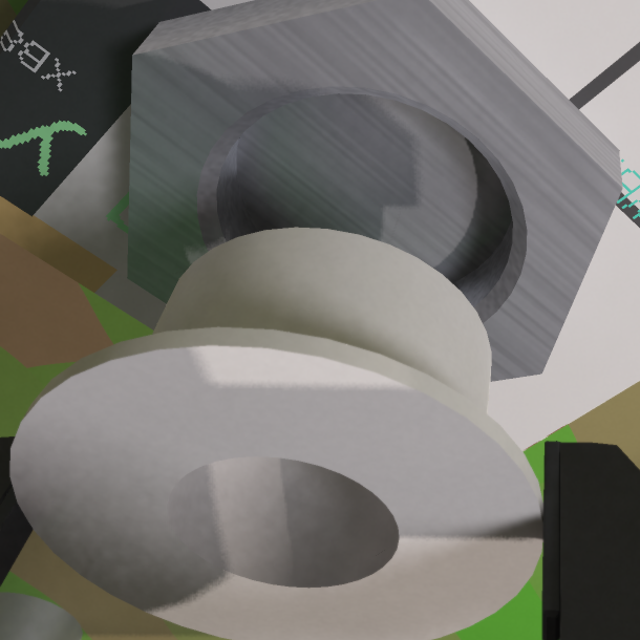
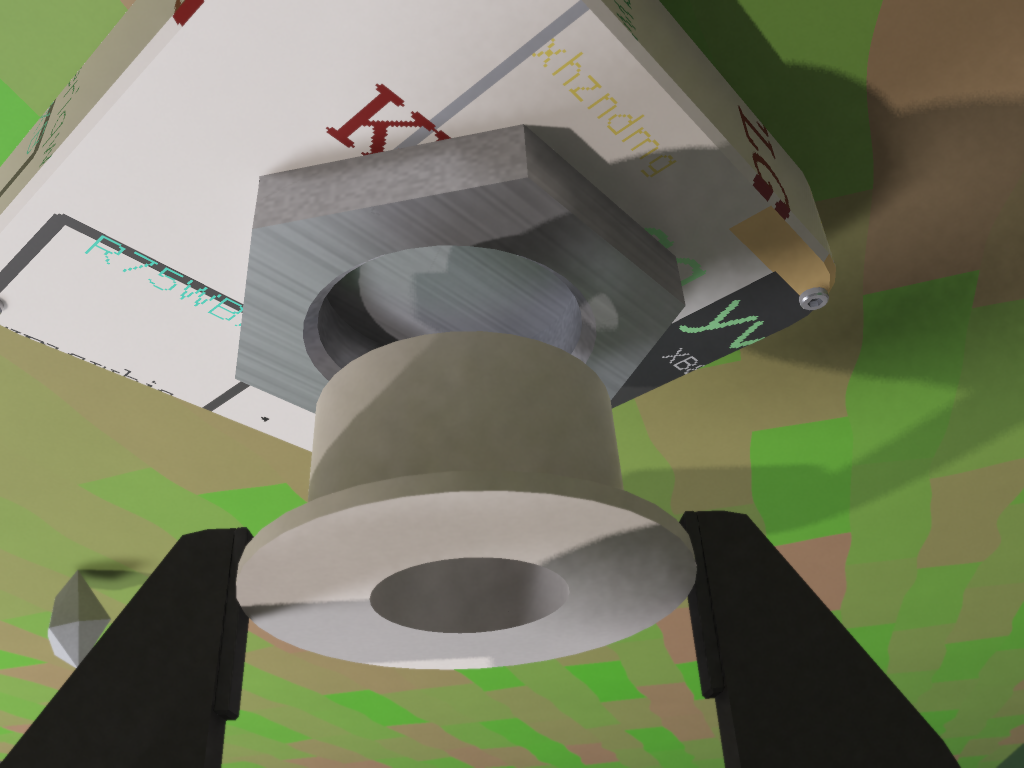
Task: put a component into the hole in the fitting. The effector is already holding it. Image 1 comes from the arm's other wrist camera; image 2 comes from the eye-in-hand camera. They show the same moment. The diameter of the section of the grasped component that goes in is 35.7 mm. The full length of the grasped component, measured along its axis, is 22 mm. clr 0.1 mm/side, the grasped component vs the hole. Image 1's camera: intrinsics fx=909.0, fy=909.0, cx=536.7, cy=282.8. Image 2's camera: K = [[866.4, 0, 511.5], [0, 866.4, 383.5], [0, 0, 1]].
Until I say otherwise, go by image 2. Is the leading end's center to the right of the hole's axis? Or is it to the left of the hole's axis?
right

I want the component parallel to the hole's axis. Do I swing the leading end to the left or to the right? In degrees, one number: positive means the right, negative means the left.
0.4

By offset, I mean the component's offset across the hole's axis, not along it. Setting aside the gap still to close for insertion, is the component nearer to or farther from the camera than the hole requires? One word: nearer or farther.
nearer

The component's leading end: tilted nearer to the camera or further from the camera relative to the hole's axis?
further

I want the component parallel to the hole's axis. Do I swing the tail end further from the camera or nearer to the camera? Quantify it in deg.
2.5 degrees further
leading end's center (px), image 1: (331, 353)
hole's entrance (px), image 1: (363, 235)
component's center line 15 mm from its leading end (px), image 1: (301, 463)
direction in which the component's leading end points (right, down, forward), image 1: [0.03, -0.66, 0.75]
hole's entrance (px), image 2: (451, 343)
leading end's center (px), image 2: (464, 423)
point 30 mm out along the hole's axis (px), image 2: (454, 551)
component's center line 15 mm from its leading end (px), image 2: (468, 535)
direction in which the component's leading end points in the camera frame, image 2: [-0.06, -0.82, 0.58]
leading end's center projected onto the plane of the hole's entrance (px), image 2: (462, 321)
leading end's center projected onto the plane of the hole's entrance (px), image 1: (355, 267)
